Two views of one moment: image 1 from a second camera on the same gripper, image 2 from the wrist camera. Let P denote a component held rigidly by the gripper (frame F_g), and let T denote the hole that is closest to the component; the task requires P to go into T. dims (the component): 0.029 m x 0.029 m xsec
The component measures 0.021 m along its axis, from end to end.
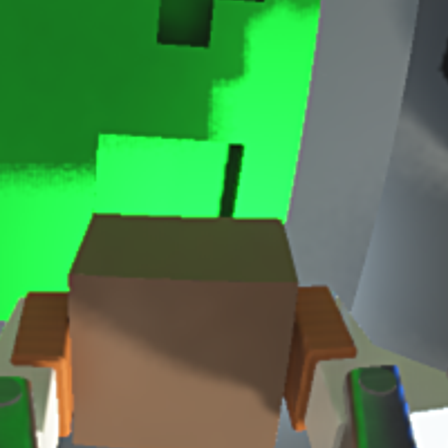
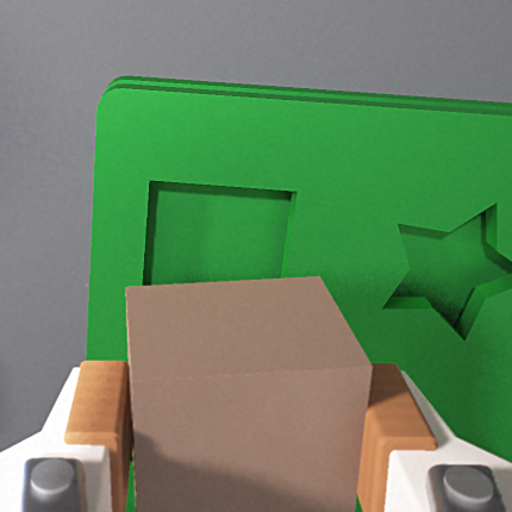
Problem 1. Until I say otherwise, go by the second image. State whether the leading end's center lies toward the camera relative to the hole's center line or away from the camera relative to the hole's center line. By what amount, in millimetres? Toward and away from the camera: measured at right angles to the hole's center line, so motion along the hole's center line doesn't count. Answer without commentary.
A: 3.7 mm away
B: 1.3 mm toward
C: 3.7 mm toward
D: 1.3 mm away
D
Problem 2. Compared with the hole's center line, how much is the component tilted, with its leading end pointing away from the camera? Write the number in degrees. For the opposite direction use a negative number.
-5.1
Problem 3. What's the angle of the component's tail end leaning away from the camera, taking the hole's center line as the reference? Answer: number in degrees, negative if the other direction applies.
5.1
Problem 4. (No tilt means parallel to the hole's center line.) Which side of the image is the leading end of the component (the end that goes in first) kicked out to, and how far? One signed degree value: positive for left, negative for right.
5.8°
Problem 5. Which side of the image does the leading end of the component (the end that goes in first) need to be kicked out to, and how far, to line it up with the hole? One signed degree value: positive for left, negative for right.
-5.8°
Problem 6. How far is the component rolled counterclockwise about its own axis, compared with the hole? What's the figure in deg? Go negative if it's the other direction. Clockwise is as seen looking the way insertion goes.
5.0
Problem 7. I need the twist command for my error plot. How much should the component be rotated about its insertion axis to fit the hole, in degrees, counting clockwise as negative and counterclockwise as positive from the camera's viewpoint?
-5.0°
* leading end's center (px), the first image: [183, 298]
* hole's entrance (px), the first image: [165, 205]
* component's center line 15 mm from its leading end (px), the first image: [179, 350]
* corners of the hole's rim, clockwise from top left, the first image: [98, 133], [245, 144], [225, 269], [89, 261]
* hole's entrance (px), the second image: [216, 253]
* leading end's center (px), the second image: [221, 361]
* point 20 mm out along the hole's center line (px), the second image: [222, 301]
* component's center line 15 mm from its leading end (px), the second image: [240, 433]
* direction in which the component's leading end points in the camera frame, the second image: [-0.06, -0.36, 0.93]
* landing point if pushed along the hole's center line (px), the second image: [210, 259]
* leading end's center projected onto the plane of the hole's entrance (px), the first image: [170, 199]
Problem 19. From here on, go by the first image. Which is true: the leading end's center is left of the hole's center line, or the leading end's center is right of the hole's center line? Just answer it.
right
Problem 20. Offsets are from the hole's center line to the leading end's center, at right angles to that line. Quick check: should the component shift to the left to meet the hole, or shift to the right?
It should shift to the left.
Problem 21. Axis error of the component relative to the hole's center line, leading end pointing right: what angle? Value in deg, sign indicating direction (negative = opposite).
5.7
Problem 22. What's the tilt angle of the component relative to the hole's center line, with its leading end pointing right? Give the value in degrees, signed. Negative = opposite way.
5.7
